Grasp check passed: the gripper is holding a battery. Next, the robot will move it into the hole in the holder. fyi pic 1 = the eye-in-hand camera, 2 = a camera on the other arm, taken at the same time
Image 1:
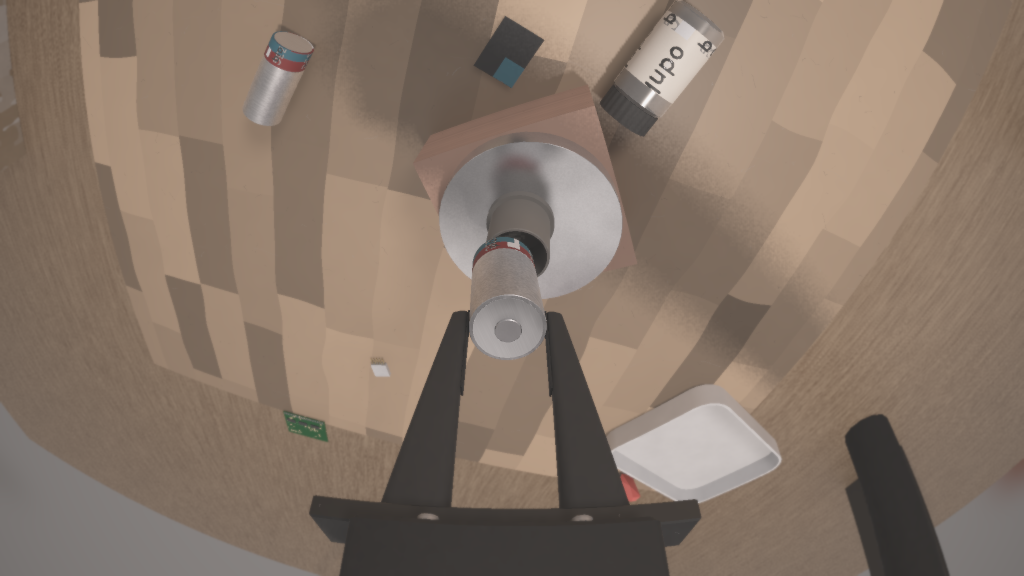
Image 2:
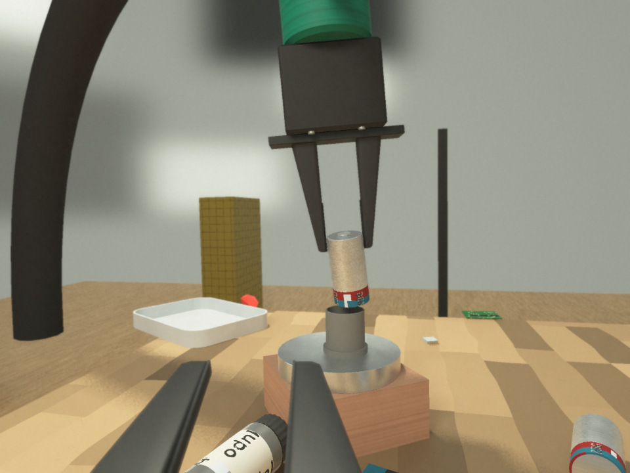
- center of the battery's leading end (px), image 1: (503, 265)
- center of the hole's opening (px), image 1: (516, 257)
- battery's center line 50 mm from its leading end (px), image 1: (508, 329)
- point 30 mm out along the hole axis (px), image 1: (511, 301)
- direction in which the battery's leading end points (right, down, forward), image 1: [-0.05, -0.47, 0.88]
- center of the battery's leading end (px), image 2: (352, 300)
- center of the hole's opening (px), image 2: (344, 309)
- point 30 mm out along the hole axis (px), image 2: (344, 268)
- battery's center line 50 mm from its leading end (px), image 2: (344, 235)
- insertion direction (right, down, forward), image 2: [0.02, 1.00, 0.06]
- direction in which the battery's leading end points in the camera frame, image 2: [0.13, 0.96, 0.24]
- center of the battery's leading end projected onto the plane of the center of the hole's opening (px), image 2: (352, 309)
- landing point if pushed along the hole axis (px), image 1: (504, 256)
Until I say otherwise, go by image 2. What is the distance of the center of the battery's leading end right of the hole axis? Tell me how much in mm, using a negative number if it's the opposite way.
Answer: 5.4
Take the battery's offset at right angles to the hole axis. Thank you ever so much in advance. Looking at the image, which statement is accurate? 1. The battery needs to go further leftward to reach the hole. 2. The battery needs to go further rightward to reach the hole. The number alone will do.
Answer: 1
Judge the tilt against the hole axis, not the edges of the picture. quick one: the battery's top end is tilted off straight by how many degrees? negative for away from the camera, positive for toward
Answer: +11.3°
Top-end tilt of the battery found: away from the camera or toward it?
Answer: The top end is tilted 11.3° toward the camera.
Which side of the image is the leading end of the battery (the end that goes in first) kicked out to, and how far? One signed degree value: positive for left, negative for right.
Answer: -5.7°
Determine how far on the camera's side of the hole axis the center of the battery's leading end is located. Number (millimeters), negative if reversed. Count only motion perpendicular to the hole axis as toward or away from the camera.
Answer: -0.4
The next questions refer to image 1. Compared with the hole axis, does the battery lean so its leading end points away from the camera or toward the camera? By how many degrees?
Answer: away, 11.3 deg
